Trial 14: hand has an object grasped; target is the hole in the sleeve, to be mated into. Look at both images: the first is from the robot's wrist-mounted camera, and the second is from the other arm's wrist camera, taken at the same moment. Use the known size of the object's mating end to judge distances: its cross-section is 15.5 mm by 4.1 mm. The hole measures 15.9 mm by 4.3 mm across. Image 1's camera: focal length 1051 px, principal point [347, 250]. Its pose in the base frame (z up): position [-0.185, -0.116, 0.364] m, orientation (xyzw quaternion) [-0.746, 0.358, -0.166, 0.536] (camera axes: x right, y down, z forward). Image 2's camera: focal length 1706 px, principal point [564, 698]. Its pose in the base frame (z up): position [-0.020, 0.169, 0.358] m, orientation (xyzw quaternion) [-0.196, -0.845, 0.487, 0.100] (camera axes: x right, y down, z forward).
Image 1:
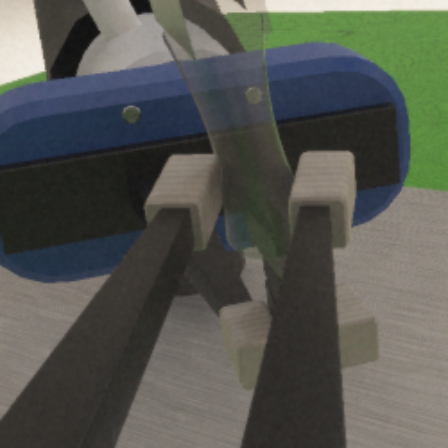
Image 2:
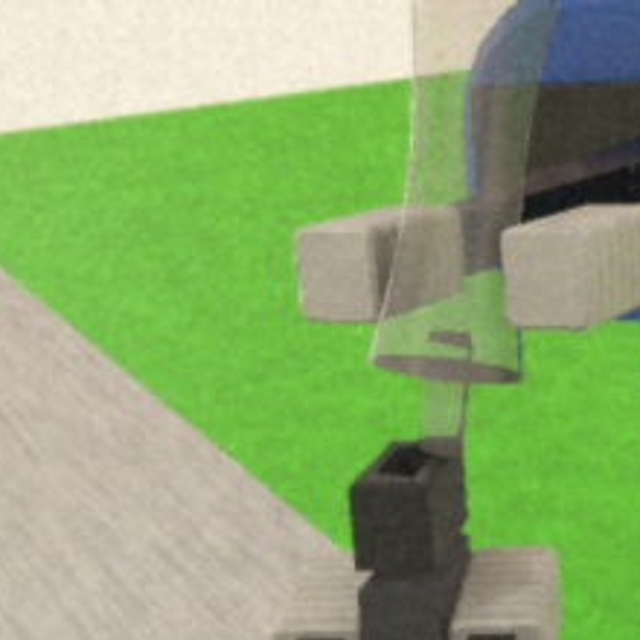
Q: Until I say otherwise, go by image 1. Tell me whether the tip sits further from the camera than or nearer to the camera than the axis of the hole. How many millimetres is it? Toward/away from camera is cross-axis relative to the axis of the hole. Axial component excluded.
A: nearer, 3.5 mm
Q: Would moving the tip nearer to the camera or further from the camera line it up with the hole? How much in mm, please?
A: further, 3.5 mm
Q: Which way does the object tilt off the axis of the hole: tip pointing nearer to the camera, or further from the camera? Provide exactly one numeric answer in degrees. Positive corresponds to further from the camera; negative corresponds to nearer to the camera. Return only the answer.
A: +5
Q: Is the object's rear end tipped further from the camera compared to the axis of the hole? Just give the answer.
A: no
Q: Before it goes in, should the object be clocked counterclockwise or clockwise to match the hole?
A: clockwise
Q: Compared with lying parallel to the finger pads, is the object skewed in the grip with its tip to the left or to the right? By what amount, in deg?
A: right, 7°
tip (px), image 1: [279, 261]
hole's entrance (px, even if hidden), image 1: [290, 254]
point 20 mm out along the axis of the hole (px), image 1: [282, 154]
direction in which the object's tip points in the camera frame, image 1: [0.18, 0.79, 0.59]
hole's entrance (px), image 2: [407, 459]
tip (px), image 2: [439, 445]
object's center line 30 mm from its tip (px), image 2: [470, 128]
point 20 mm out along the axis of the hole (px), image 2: [390, 249]
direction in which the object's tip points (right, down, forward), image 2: [-0.12, 0.95, 0.30]
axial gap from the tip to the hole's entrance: 0.7 mm
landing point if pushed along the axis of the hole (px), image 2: [440, 452]
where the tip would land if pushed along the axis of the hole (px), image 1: [280, 265]
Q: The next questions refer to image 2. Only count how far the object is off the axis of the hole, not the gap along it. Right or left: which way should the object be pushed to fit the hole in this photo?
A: It should be pushed to the left.
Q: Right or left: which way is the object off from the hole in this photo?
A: It's off to the right.
